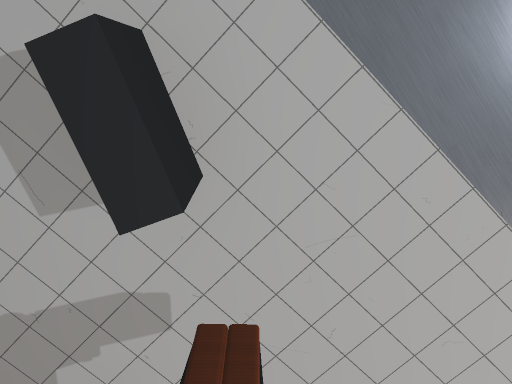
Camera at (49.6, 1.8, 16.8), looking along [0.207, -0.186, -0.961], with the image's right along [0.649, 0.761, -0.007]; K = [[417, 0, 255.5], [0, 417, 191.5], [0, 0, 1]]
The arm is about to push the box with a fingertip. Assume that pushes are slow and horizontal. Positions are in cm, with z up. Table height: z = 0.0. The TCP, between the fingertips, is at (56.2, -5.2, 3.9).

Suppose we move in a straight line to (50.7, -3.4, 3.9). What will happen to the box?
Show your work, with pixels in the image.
The push goes from (228, 346) to (157, 206).
In the image, it goes mostly up.
The center of mass is at (131, 123). Projected to the push's height, it's at (117, 129).
The push's line passes through the center of mass.
Pushing up, through the center of mass, slides it with almost no turn.
Answer: It slides along with almost no turn.

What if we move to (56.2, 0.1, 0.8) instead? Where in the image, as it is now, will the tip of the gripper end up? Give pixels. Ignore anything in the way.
(331, 226)

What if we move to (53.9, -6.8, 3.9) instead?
(153, 329)

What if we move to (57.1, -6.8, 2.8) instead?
(215, 365)
